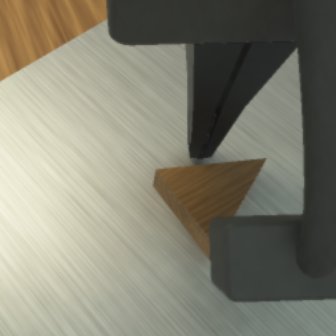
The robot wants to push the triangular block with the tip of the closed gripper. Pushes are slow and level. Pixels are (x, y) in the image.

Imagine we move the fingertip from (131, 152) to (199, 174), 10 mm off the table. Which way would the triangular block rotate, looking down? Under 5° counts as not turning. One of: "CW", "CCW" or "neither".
neither
